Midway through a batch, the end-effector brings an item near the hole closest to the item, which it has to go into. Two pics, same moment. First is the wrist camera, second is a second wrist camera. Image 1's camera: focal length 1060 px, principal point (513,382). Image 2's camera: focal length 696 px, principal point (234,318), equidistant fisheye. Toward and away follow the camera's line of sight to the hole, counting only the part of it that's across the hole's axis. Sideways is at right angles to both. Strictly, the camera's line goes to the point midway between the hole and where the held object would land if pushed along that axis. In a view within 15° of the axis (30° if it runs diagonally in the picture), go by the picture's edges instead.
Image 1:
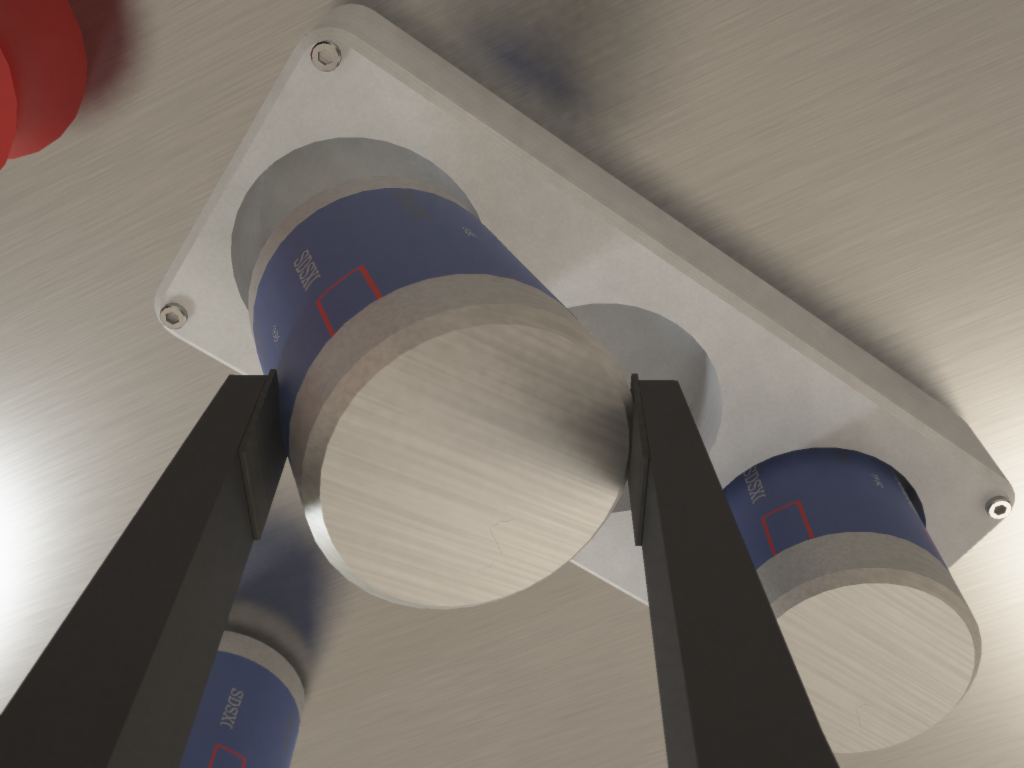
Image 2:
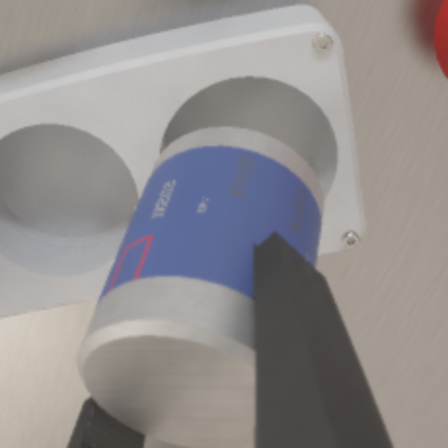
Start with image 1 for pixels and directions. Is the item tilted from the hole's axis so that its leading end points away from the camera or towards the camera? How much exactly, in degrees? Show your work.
Leading end at (376,297)
50 mm back along its center line: (449,420)
If it were straight, that would be at (332,435)
The difference has a component of 41.9 px towards the camera
At about 5.88 px/mm, that's 41.9 / 5.88 = 7.1 mm
Its back end leans asin(7.1 / 50) = 8° that way, so its leading end points away from the camera
Answer: away, 8°
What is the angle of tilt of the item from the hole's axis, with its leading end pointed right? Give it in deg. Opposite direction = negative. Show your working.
Leading end at (376,297)
50 mm back along its center line: (449,420)
If it were straight, that would be at (332,435)
The difference has a component of 105.5 px right
At about 6.86 px/mm, that's 105.5 / 6.86 = 15.4 mm
Its back end leans asin(15.4 / 50) = 18° that way, so its leading end points left
Answer: -18
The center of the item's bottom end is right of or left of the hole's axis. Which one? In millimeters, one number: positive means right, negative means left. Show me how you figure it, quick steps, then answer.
Leading end at (376,297), hole at (361,265)
Gap along the axis ≈ 14.5 mm
Pushed straight in, it lands at (386,268)
Its miss has a component of 25.0 px right
Scale that way ≈ 5.1 px/mm
Offset = 25.0 / 5.1 = 4.9 mm
Answer: 4.9
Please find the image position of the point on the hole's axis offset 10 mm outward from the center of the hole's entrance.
(353,285)
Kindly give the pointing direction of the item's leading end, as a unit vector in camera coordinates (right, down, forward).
[-0.32, -0.43, 0.84]
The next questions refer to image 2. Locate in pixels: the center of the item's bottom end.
(237,194)
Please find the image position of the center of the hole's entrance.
(249,162)
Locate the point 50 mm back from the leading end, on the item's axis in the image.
(197,340)
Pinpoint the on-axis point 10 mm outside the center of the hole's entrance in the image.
(251,176)
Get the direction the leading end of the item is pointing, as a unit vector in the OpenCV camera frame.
[0.18, -0.77, 0.61]
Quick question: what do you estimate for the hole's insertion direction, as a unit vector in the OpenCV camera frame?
[-0.04, -0.59, 0.80]
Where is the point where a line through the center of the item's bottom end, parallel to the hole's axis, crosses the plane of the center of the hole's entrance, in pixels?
(235,172)
